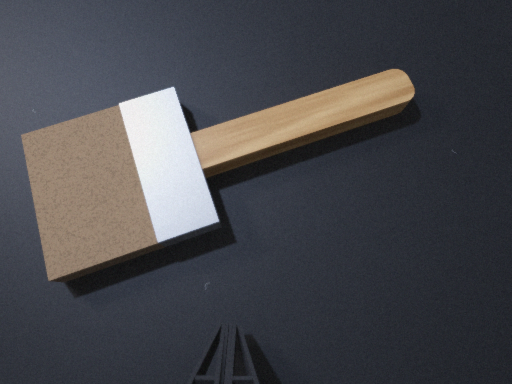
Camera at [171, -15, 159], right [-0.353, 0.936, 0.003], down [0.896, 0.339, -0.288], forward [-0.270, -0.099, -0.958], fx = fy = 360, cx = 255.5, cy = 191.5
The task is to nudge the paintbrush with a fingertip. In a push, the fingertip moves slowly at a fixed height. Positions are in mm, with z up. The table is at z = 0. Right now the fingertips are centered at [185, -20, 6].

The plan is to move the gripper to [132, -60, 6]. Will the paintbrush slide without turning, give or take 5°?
Yes

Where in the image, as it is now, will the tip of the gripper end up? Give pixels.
[190, 178]

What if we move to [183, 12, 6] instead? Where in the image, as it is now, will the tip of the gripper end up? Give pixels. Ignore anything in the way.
[310, 355]
